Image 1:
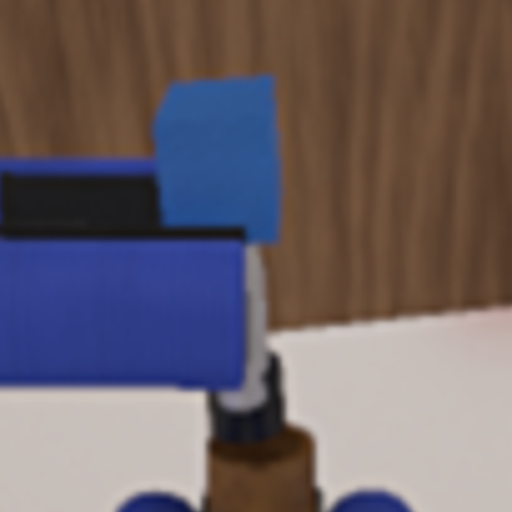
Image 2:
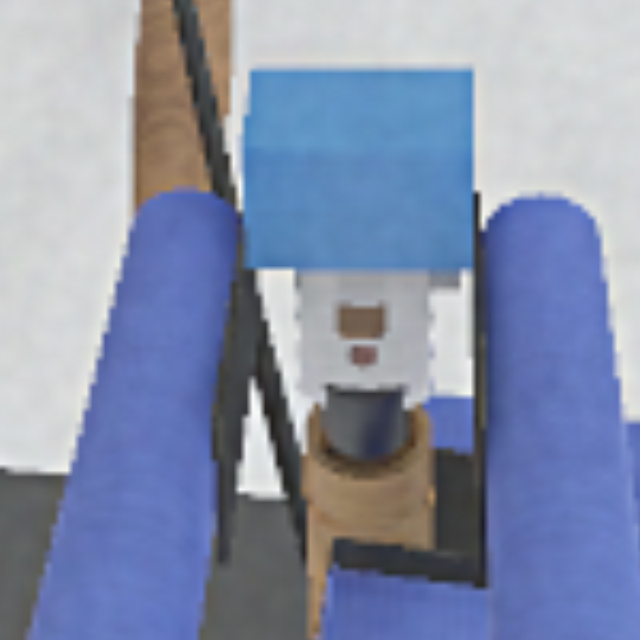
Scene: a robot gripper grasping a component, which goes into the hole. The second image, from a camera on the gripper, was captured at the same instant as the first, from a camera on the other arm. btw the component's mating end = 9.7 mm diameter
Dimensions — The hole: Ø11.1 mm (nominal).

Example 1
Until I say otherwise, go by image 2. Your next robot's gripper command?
Tilt the component's rear end 4° away from the camera, pivoting on its tip. Shift the component 1.4 mm away from the camera. Then guide it straight in.

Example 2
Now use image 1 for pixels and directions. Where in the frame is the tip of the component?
(248, 427)

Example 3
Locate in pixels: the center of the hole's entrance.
(260, 443)

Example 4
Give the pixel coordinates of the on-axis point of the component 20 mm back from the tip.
(233, 273)

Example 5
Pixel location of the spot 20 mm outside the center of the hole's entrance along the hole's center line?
(256, 289)

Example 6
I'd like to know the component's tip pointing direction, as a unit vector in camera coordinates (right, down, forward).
[0.08, 0.96, 0.26]

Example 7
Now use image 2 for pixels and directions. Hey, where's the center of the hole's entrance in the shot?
(367, 430)

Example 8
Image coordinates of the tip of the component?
(367, 424)

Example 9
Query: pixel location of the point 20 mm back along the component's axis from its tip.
(363, 279)

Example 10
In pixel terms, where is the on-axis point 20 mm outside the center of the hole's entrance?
(364, 278)

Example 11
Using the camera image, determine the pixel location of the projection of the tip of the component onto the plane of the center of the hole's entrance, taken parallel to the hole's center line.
(367, 440)

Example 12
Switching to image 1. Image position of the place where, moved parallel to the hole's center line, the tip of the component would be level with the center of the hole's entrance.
(248, 443)
